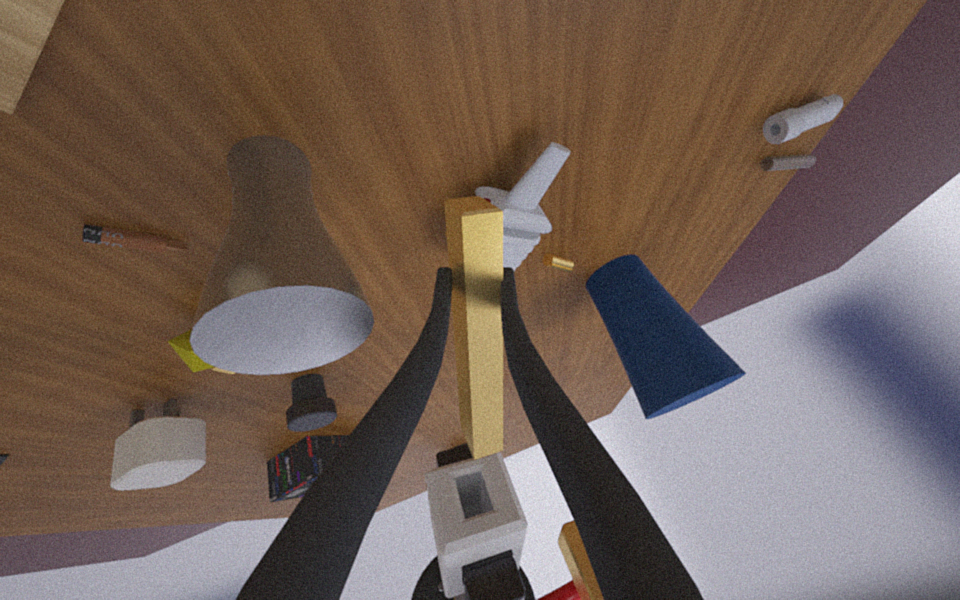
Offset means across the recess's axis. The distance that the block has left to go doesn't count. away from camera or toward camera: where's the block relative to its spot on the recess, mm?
away from camera, 2.9 mm

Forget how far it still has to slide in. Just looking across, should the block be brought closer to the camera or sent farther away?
closer

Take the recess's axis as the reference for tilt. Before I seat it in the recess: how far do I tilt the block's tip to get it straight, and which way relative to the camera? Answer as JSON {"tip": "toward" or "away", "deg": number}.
{"tip": "away", "deg": 9}

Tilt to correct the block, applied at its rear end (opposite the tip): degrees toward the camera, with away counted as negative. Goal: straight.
9°

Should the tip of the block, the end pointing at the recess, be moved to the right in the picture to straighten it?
No

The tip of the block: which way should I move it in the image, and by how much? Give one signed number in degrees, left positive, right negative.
3°

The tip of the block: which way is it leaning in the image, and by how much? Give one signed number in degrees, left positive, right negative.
-3°

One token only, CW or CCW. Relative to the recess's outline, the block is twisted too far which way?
CCW

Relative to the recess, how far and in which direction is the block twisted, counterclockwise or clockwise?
It's twisted 3° counterclockwise.

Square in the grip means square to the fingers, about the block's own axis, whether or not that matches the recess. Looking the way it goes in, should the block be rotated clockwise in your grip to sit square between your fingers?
Yes

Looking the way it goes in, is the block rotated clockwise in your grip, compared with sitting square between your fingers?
No

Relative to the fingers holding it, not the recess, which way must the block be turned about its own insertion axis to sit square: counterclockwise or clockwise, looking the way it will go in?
Clockwise

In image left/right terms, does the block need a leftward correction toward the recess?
Yes

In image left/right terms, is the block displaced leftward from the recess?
No

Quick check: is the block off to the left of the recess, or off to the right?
It's off to the right.
